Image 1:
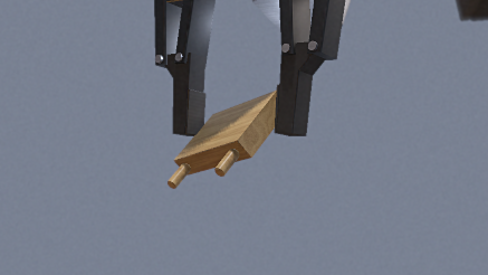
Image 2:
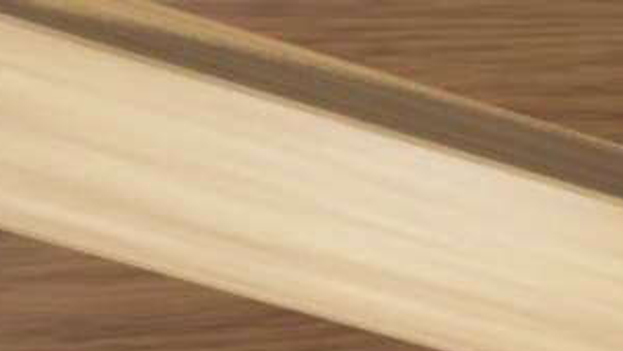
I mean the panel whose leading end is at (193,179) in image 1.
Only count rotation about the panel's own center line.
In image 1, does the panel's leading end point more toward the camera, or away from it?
toward
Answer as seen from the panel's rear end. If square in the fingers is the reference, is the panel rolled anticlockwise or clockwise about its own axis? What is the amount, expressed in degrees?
clockwise, 19 deg
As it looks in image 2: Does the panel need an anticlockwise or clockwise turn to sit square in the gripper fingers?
anticlockwise
